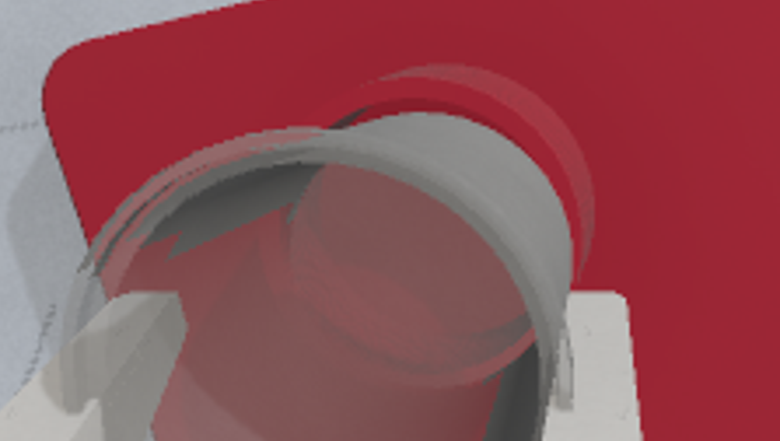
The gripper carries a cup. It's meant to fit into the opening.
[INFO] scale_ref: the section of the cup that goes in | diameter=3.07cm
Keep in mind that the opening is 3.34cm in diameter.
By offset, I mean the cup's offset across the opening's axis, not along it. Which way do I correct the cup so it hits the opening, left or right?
left
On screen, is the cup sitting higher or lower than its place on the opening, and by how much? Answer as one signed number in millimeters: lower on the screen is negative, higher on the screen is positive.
+1.5 mm
